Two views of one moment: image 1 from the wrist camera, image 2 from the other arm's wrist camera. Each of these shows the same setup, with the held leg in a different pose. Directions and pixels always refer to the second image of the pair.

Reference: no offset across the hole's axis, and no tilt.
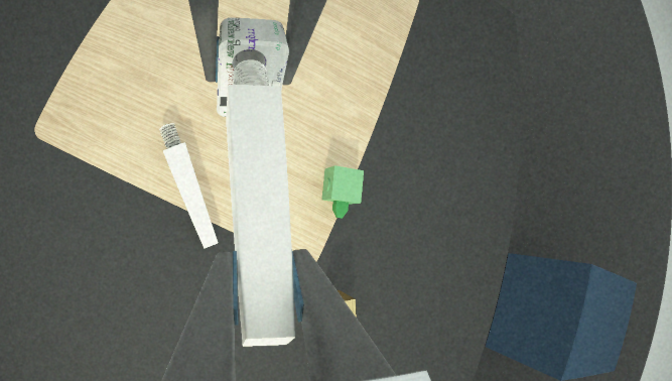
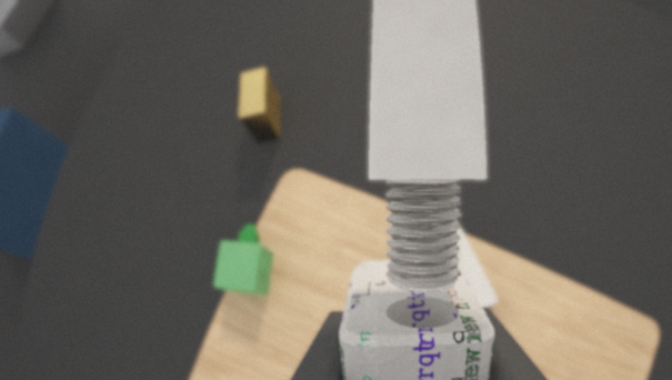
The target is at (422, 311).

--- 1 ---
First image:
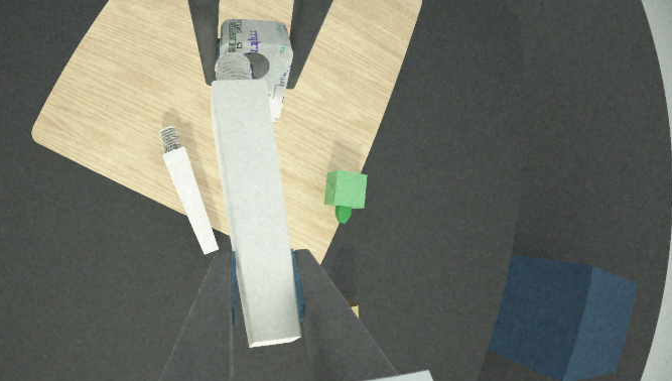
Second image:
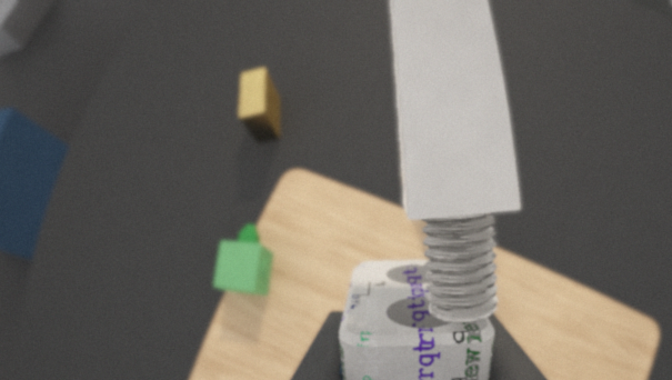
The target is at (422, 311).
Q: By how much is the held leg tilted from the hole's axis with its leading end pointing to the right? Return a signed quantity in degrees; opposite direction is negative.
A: 5.6
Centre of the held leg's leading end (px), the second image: (463, 308)
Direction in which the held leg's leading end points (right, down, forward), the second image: [0.11, 0.95, 0.29]

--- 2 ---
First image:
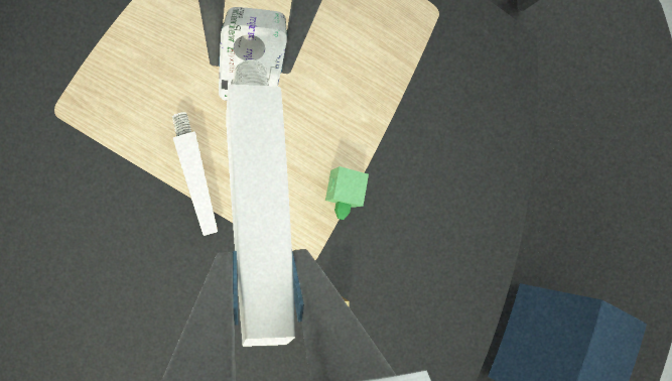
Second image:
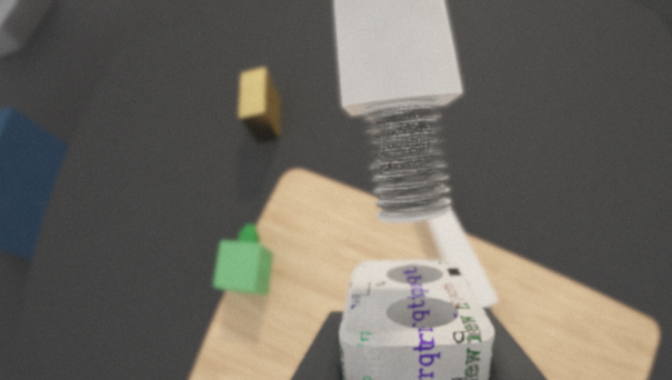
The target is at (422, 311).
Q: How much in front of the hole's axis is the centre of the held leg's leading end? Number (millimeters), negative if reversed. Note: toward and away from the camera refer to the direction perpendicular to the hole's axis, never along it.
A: 0
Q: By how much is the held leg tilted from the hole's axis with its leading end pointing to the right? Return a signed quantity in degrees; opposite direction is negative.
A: 6.3
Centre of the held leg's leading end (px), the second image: (414, 214)
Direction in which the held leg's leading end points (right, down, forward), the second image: [0.12, 0.94, 0.31]

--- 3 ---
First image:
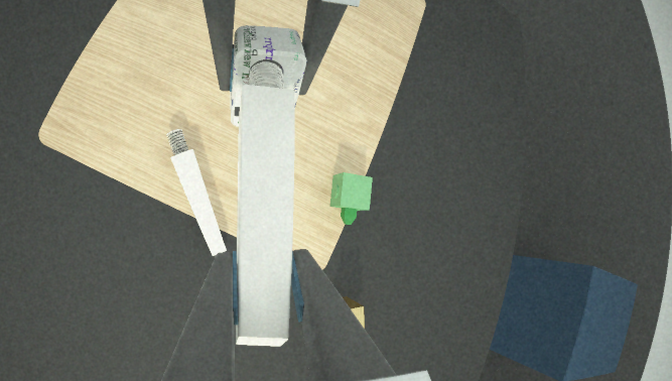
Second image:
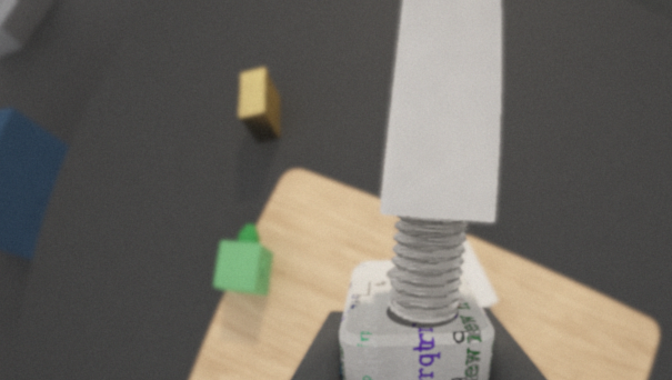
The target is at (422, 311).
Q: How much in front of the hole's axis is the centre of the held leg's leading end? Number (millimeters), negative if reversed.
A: 0
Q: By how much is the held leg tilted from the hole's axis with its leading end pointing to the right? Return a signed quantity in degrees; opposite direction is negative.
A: -4.6
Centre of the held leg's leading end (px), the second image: (422, 308)
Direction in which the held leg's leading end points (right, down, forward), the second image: [-0.06, 0.94, 0.34]

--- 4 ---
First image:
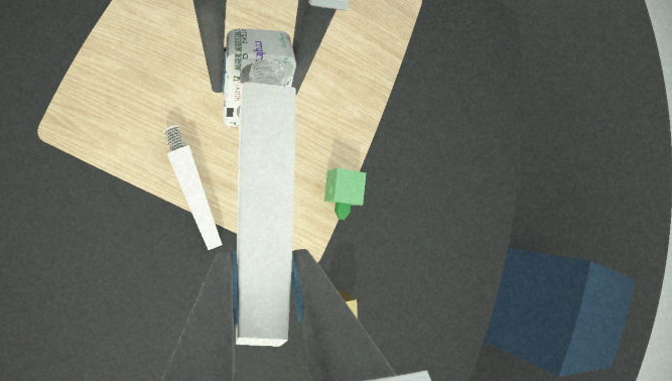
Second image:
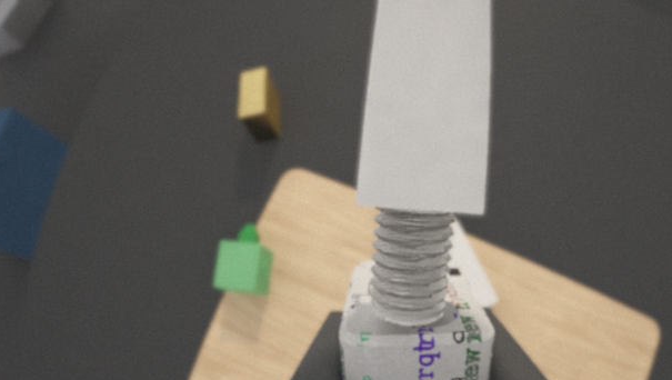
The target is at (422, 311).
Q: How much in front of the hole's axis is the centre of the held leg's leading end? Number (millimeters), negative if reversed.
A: 6
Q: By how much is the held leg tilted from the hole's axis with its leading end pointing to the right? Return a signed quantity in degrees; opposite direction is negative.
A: -4.8
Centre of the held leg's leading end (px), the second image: (406, 308)
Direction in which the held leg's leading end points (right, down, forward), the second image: [-0.07, 0.94, 0.34]
